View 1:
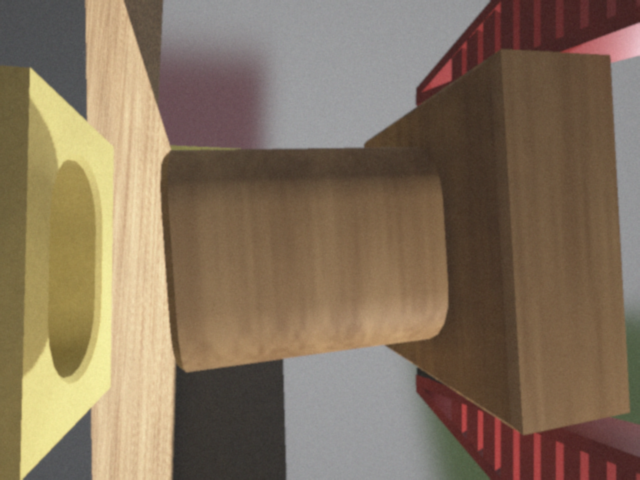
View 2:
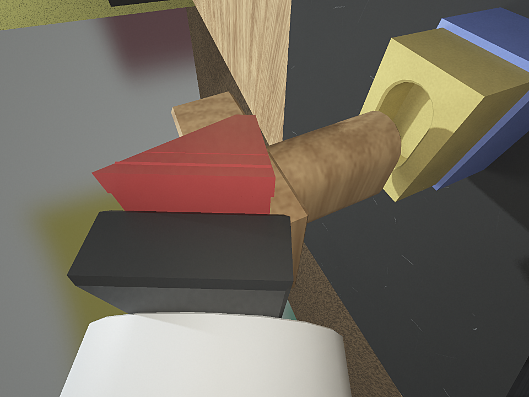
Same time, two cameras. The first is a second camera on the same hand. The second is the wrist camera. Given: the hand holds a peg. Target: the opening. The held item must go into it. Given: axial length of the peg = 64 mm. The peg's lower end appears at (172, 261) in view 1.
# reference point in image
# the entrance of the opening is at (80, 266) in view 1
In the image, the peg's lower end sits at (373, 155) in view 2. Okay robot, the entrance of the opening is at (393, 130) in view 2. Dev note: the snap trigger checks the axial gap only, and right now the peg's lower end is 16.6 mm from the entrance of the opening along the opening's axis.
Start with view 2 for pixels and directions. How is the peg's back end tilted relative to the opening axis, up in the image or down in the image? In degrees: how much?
down, 1°
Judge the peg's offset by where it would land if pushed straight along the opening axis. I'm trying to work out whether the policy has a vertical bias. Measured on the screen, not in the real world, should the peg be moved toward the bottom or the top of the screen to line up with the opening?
Top
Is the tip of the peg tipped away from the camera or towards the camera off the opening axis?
towards
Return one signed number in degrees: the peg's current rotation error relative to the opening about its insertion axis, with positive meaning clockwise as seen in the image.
-3
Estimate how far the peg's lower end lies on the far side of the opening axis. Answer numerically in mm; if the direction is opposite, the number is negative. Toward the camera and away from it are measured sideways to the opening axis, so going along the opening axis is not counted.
-3.8
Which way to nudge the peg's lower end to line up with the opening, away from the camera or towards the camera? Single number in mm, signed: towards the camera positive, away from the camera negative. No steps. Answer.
-3.8
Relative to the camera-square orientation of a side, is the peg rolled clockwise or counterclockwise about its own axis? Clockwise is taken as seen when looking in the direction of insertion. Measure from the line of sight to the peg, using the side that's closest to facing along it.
counterclockwise
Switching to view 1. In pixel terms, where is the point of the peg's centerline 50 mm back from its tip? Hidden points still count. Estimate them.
(442, 240)
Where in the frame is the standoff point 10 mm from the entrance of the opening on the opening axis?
(140, 266)
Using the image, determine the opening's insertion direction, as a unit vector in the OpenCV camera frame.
[-0.98, 0.00, -0.21]
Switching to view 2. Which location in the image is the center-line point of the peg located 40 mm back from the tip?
(277, 192)
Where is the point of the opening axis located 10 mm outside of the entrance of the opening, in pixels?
(374, 136)
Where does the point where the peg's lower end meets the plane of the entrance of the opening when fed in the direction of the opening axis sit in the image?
(406, 144)
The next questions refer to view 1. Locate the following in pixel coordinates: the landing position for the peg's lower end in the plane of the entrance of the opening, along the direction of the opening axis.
(61, 262)
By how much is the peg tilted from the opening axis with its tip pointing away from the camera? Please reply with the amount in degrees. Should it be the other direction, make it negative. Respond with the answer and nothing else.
-1
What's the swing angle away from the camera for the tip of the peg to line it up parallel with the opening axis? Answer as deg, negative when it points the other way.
+1
